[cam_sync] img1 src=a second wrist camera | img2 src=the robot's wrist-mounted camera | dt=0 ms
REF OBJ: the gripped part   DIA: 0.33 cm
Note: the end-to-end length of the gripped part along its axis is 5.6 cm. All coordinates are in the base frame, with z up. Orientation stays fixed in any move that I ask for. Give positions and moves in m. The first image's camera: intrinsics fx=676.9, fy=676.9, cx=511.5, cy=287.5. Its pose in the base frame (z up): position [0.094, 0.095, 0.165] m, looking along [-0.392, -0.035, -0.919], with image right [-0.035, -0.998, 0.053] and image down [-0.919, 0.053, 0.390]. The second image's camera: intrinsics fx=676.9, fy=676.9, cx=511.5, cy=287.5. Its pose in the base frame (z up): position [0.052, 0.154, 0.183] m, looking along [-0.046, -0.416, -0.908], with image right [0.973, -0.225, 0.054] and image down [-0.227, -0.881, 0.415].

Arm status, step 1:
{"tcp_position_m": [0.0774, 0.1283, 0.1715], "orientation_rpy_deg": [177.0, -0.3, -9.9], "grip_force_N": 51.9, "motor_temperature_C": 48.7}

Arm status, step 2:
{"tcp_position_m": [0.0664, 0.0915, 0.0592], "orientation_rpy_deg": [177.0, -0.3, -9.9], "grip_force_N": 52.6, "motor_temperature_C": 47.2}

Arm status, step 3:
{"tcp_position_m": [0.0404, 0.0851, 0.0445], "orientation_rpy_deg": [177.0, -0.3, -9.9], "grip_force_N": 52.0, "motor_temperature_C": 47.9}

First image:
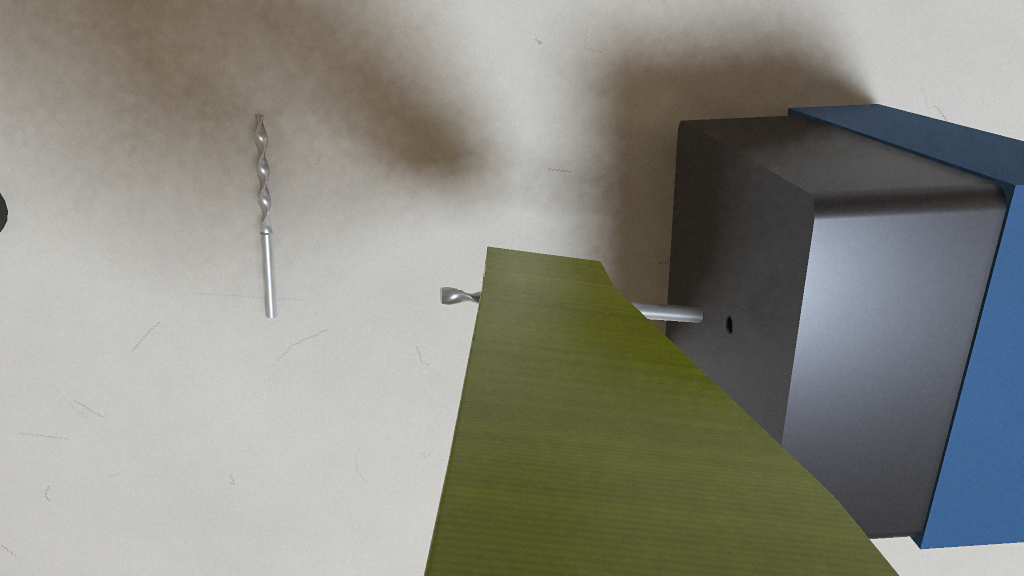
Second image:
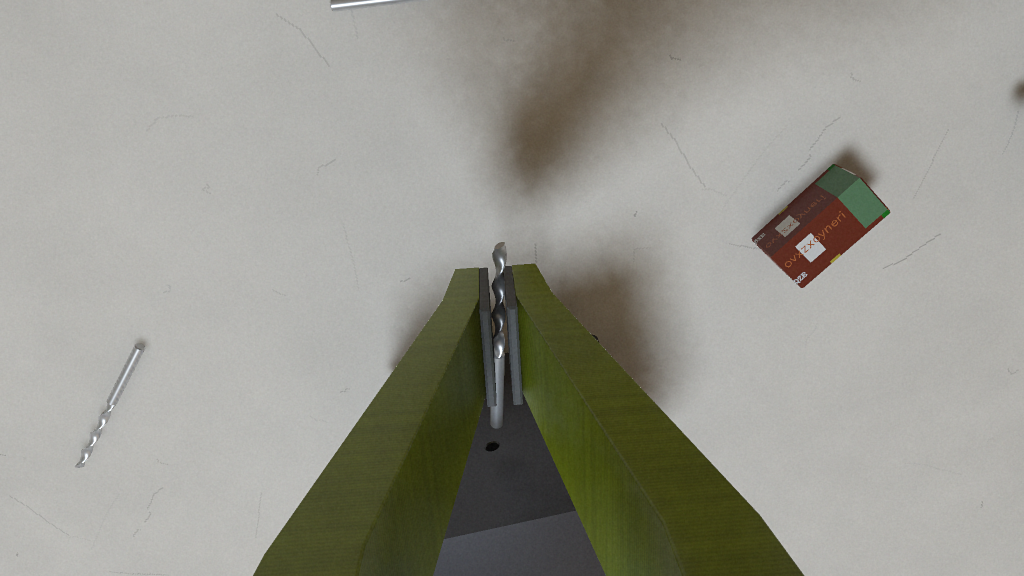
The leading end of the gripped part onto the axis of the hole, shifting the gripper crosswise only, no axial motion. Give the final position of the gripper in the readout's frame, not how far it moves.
[0.0376, 0.0851, 0.0442]
